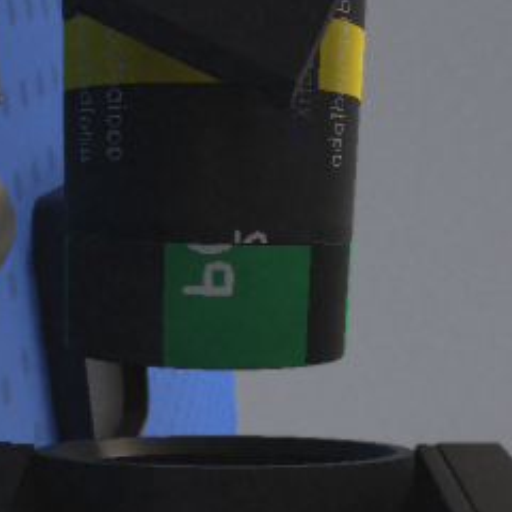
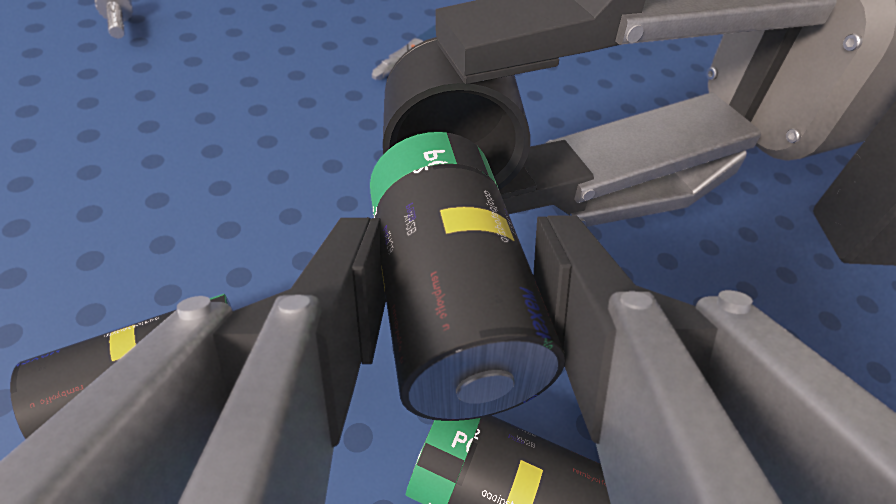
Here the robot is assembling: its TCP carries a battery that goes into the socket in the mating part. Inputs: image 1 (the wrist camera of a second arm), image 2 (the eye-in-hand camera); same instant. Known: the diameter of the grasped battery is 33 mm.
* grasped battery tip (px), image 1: (205, 351)
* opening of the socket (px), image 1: (224, 448)
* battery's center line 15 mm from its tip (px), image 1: (208, 220)
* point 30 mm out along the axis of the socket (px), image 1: (225, 174)
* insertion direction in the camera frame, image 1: [0.00, 0.99, 0.12]
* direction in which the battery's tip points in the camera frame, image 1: [-0.02, 0.97, 0.26]
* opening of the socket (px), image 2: (457, 149)
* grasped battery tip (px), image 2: (430, 182)
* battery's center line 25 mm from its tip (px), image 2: (448, 248)
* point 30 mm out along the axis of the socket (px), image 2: (465, 226)
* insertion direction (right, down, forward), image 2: [-0.07, -0.76, 0.65]
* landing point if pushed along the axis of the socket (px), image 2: (429, 156)
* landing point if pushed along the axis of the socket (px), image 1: (205, 443)

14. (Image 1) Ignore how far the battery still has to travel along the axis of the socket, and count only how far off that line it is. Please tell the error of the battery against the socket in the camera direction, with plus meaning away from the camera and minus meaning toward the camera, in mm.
+8 mm

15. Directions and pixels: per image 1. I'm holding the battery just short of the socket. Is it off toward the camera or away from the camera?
It's off away from the camera.

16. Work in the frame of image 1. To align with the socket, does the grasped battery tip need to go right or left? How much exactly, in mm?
2 mm right

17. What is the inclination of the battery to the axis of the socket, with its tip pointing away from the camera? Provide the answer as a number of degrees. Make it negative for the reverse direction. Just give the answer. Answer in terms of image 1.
7.7

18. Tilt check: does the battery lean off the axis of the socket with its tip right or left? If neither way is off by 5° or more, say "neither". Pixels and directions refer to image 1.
neither

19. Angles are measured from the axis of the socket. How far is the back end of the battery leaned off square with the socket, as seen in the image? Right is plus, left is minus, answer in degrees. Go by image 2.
7.8°

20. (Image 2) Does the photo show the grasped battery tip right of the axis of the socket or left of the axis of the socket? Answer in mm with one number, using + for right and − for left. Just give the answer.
-8

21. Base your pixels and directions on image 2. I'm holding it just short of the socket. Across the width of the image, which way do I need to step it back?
To the right.
